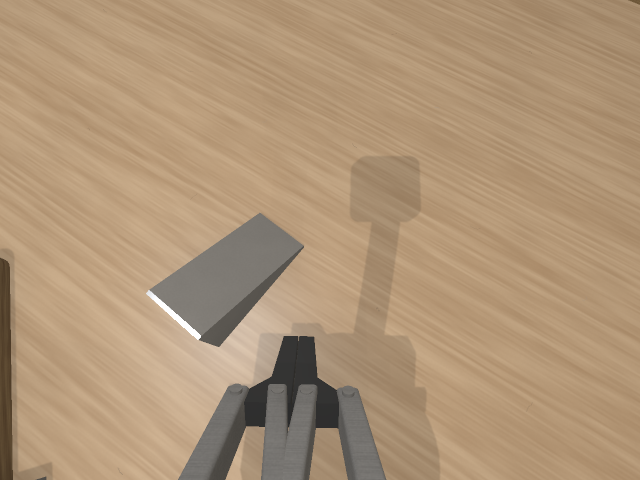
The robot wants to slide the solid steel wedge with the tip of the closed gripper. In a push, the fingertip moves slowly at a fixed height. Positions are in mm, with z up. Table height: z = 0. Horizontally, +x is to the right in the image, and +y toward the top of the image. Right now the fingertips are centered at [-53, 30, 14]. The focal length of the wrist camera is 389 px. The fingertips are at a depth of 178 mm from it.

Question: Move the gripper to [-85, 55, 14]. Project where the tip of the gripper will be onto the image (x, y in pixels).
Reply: [233, 292]

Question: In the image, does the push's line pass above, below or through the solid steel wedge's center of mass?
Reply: Through it

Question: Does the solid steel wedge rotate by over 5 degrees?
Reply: No.
